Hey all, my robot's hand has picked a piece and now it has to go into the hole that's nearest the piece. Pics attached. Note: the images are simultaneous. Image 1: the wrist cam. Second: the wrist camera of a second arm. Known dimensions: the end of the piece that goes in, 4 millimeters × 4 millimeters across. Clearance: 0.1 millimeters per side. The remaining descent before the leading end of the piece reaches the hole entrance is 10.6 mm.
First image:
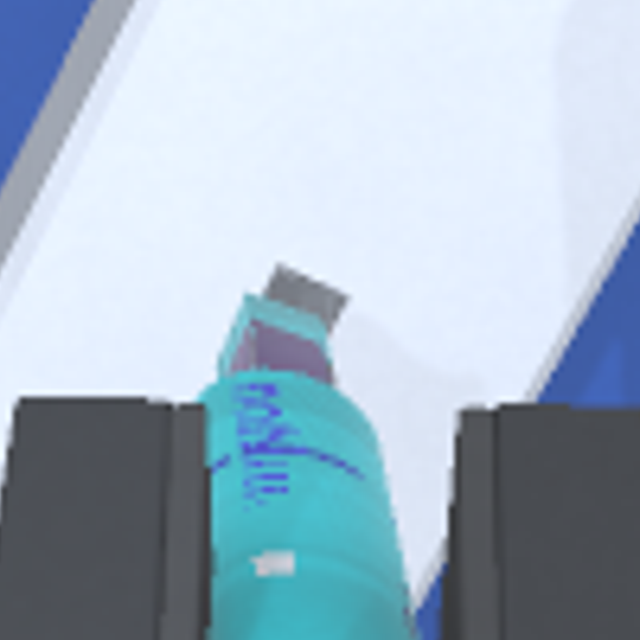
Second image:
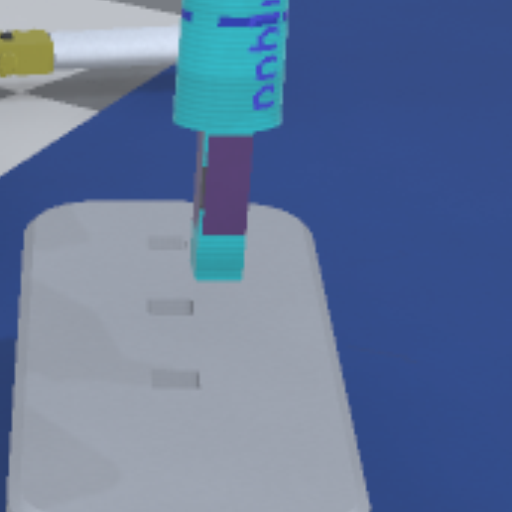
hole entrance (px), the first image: [296, 314]
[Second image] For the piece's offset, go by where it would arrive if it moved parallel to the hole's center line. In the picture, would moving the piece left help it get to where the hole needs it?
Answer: Yes
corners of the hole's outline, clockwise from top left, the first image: [278, 263], [350, 296], [313, 364], [242, 332]
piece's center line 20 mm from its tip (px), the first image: [292, 493]
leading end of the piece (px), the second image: [215, 272]
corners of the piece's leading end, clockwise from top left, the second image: [189, 264], [236, 264], [242, 281], [194, 281]
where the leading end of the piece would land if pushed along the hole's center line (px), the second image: [210, 385]
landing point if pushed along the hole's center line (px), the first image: [255, 270]
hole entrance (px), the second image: [175, 379]
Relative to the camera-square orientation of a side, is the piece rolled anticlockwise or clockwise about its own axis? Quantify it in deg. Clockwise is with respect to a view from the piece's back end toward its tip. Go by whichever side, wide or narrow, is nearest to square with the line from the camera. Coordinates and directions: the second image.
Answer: Unclear from this view: probably between 12° clockwise and 17° anticlockwise. A closer look or another angle would help.
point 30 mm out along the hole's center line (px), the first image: [347, 546]
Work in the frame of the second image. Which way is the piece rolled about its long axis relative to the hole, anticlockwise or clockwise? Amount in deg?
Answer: 5° anticlockwise
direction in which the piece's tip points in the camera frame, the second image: [0.02, 0.91, 0.42]
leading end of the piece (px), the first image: [269, 340]
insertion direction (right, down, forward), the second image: [0.04, 0.91, 0.41]
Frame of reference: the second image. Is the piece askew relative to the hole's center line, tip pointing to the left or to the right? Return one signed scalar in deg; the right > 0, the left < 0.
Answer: -1
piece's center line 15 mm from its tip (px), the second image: [227, 107]
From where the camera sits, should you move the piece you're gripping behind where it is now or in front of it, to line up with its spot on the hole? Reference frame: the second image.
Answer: Behind
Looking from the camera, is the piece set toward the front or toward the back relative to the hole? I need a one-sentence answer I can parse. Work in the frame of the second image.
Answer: It is set toward the front.
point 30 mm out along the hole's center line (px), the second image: [189, 52]
